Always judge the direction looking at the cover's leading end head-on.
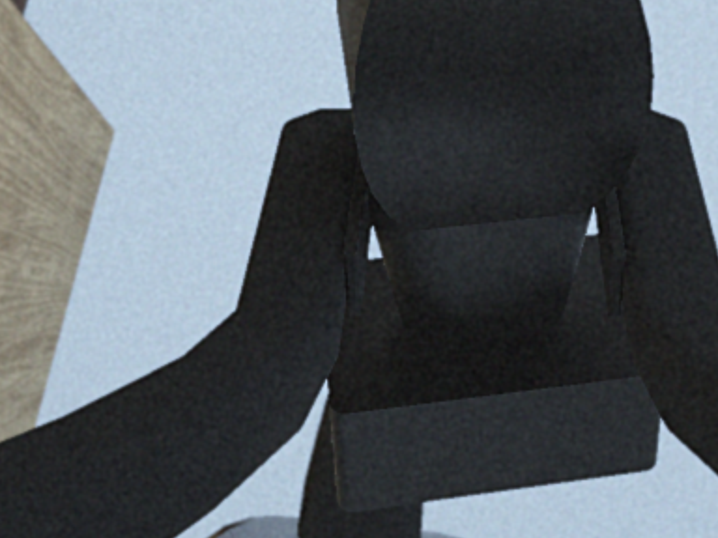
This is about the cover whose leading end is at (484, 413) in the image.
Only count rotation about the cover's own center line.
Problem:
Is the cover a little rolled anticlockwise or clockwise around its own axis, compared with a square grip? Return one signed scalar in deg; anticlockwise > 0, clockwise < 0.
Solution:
-10
